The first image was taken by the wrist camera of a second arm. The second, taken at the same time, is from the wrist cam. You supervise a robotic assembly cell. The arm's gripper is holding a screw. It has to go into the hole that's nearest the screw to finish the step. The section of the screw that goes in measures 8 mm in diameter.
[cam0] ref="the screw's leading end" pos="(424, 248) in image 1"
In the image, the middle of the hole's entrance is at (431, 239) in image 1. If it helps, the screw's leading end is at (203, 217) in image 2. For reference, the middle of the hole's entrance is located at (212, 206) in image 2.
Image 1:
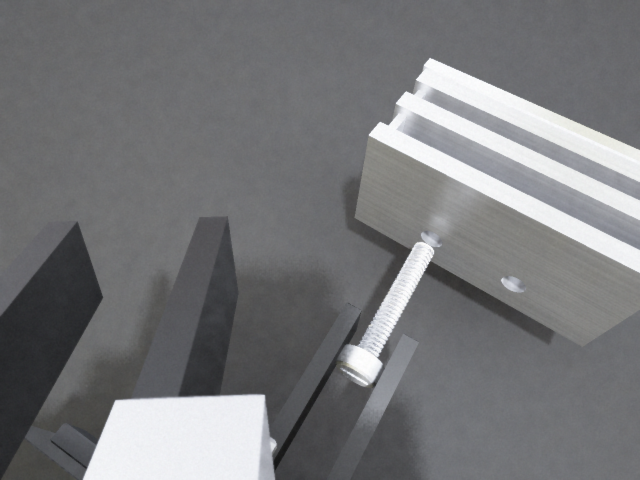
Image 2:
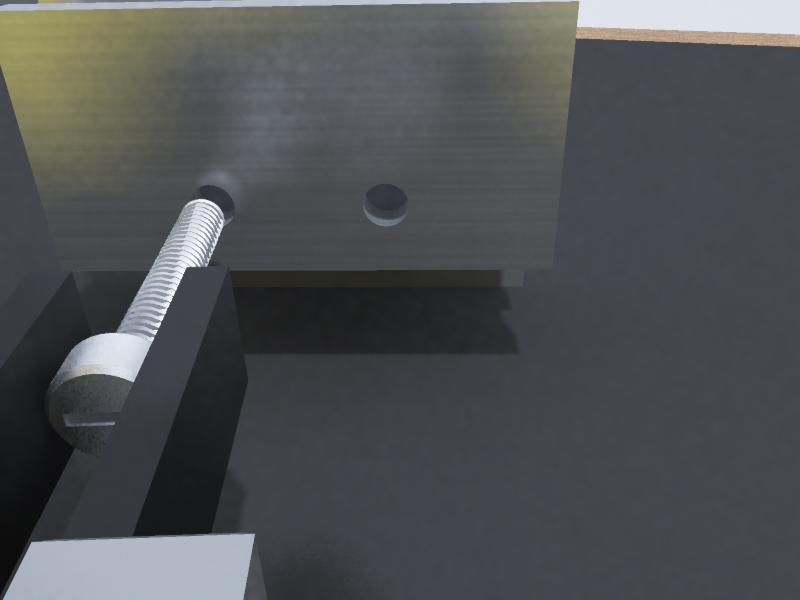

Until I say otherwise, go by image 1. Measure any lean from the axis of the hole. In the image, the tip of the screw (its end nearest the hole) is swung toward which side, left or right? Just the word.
left
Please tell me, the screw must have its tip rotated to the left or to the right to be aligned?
To the right.
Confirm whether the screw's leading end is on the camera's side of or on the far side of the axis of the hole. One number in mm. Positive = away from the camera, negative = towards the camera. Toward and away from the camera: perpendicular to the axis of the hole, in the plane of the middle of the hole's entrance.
-0.1
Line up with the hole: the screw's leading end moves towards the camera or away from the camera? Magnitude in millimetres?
0.1 mm away
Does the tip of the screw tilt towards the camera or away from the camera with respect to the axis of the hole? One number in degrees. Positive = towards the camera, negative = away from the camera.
1
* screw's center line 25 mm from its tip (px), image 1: (395, 301)
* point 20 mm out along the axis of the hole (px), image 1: (406, 277)
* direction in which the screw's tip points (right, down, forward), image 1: [0.51, -0.74, 0.44]
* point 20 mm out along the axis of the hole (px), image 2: (181, 253)
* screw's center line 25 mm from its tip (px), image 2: (170, 287)
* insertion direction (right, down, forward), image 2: [0.03, -0.51, 0.86]
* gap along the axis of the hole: 5.4 mm
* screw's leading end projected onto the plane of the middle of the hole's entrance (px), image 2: (211, 206)
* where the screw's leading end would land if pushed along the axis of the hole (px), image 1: (431, 238)
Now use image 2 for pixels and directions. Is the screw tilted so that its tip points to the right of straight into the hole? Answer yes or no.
no
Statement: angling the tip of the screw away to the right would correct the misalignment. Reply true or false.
true
